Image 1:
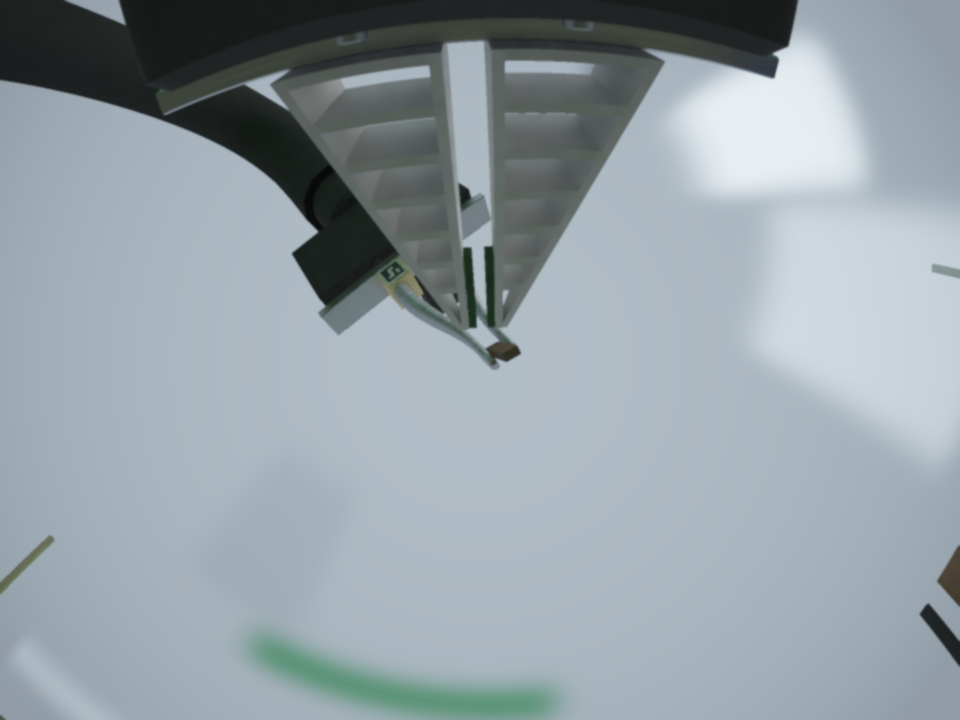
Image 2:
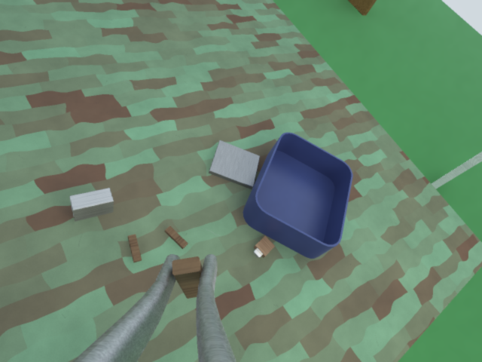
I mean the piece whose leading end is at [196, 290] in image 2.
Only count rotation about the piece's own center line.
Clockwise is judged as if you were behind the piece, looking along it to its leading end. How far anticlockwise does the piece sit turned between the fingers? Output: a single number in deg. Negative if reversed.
+9.6
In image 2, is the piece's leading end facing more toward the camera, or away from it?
away
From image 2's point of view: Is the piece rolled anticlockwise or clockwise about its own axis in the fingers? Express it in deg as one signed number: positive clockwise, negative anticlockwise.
-9.6
